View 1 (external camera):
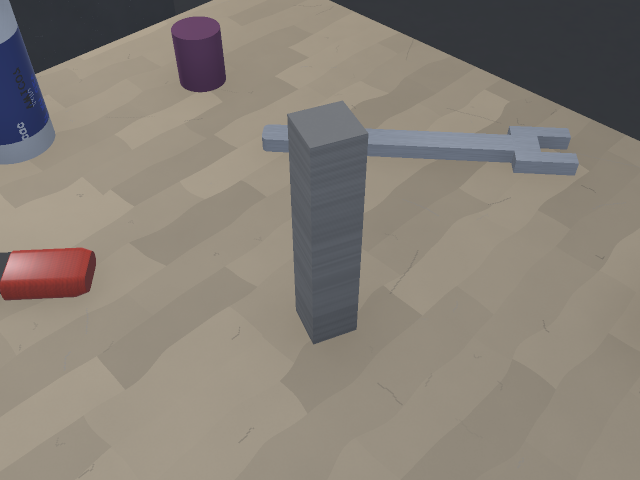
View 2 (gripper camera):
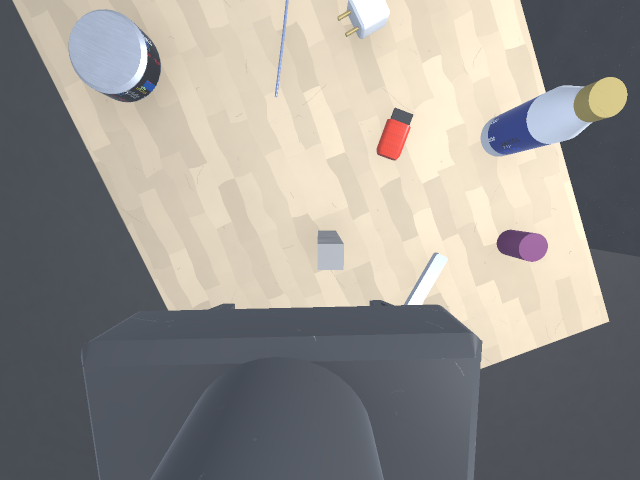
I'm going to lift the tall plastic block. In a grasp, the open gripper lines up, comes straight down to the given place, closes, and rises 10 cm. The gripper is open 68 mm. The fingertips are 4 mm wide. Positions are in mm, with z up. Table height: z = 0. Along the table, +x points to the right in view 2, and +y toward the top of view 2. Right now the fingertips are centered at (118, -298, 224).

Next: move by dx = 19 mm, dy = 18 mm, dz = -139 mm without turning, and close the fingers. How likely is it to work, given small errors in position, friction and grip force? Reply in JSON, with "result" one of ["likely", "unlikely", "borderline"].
{"result": "borderline"}
